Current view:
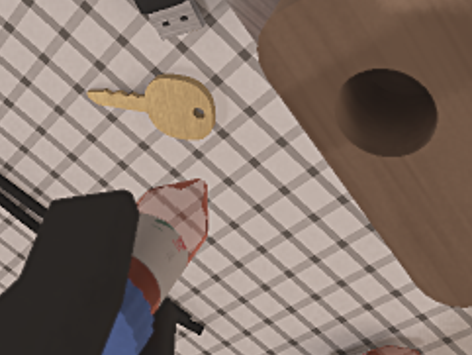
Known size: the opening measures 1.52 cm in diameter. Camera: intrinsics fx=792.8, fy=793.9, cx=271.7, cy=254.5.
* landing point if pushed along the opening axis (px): (202, 181)

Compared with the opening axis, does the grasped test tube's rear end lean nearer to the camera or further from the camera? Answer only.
nearer

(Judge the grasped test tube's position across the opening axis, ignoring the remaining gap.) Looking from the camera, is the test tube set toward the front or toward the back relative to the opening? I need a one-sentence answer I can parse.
It is set toward the back.

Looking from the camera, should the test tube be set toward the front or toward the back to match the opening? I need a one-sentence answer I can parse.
It should be set toward the front.
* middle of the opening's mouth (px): (385, 114)
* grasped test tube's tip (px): (199, 186)
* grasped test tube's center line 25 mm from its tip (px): (132, 270)
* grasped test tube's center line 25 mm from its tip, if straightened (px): (139, 291)
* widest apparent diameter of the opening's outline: 104 px
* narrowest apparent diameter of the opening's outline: 86 px

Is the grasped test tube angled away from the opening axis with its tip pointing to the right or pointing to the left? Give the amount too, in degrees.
right, 4°

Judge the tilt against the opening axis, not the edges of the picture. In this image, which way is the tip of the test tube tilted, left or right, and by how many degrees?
Right, 4 degrees
